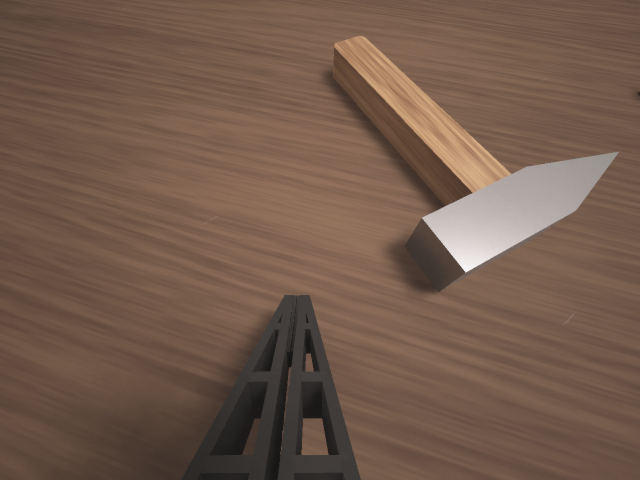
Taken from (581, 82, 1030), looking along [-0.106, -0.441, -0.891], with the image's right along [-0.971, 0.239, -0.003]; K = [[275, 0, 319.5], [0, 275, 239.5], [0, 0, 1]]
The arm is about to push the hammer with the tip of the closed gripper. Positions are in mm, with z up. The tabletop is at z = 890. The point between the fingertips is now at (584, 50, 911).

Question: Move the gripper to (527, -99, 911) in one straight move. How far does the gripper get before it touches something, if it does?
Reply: All the way
